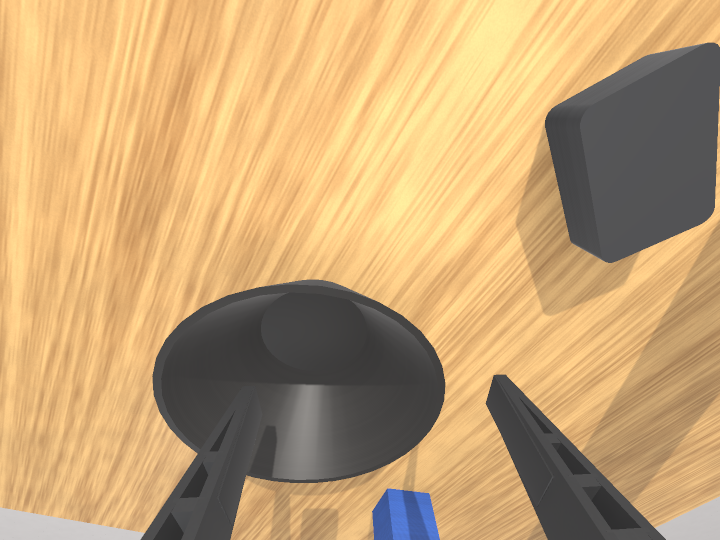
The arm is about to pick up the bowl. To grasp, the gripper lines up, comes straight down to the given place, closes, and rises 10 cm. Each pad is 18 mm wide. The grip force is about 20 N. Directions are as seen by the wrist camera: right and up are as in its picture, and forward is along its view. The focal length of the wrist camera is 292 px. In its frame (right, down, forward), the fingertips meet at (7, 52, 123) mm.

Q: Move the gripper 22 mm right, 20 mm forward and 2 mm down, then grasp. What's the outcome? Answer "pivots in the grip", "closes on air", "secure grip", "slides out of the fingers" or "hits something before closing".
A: pivots in the grip
